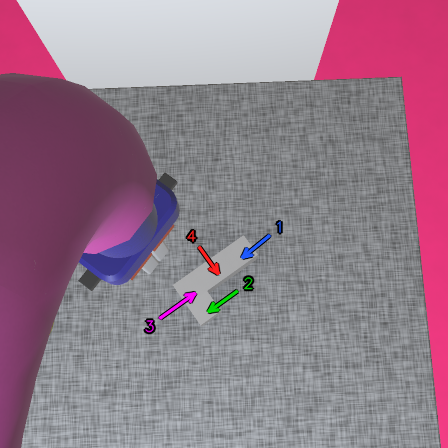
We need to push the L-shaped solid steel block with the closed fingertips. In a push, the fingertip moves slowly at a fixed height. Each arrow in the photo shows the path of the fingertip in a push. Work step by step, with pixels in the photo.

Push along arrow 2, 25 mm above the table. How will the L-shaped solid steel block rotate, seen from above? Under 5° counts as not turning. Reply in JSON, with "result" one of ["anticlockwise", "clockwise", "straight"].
Center of mass: [213, 279]
Path: [236, 291] to [209, 311]
Looking along the push, its line passes 23 mm left of the center of mass.
Pushing on the left turns it clockwise.
Answer: {"result": "clockwise"}
